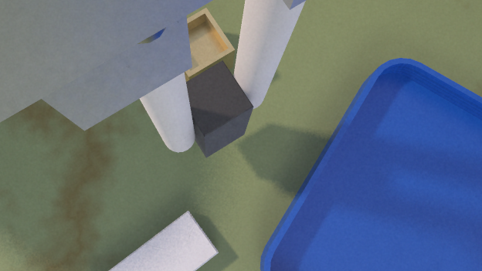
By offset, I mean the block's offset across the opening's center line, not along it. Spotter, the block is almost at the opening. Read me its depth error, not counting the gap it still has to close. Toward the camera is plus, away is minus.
+38.3 mm
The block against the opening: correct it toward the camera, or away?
away
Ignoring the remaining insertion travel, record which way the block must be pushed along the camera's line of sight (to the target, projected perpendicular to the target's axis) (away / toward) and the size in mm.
Away, 38.3 mm
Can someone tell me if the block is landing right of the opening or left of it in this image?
It's landing right of it.
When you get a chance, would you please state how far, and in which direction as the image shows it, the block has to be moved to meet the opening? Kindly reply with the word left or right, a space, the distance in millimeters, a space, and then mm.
left 5.1 mm
